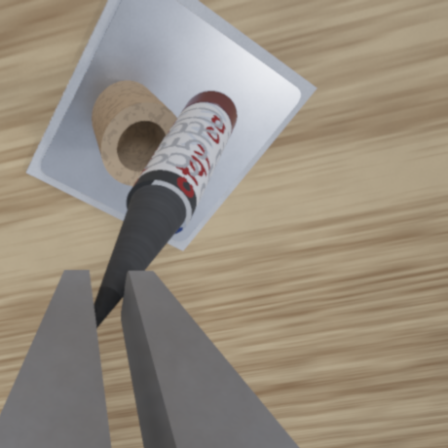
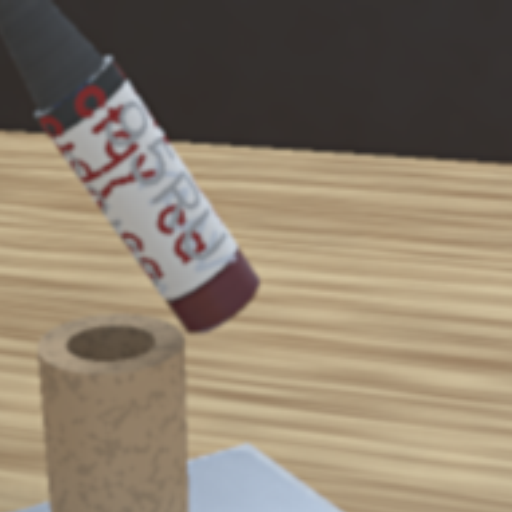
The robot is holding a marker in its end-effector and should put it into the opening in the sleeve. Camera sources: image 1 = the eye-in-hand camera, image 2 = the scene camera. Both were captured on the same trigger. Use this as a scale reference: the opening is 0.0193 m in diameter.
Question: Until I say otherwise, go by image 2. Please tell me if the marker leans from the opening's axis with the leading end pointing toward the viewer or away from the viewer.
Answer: toward

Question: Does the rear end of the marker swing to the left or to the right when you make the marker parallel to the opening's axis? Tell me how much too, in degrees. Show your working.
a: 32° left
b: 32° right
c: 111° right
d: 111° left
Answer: Leading end at (225, 308)
50 mm back along its center line: (87, 107)
If it were straight, that would be at (222, 63)
The difference has a component of 137.1 px to the left
At about 5.14 px/mm, that's 137.1 / 5.14 = 26.7 mm
Its rear end leans asin(26.7 / 50) = 32° that way, so its leading end points to the right
So: b

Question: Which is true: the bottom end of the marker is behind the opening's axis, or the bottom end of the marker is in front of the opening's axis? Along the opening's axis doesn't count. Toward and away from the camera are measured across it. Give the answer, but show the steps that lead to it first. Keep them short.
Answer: Image 2: leading end at (225, 308), opening at (110, 343)
Image 1: leading end at (209, 116), opening at (141, 147)
Let g be the gap along the axis, d the offset away from image 2's camera, and s the offset to the right in image 2
s ≈ 24.5 mm
In image 2 it looks 5.6 mm out along the axis: 0.92 g + 0.4 d - 0.02 s = 5.6
In image 1 it looks 4.7 mm out along the axis: 0.34 g - 0.94 d + 0.04 s = 4.7
Solving: g = 7.2 mm, d = -1.4 mm
So: in front
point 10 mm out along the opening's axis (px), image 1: (146, 155)
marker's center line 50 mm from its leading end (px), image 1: (163, 199)
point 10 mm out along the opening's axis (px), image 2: (108, 298)
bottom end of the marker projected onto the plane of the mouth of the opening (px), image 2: (225, 340)
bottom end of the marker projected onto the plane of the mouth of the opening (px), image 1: (203, 112)
